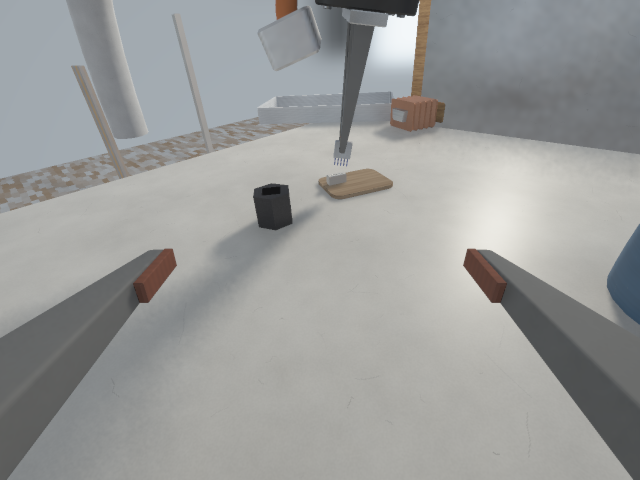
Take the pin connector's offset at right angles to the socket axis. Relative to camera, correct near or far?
Far
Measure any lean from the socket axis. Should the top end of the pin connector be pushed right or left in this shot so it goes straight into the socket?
Left.
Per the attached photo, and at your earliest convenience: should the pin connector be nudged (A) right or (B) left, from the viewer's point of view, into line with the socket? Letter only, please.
B
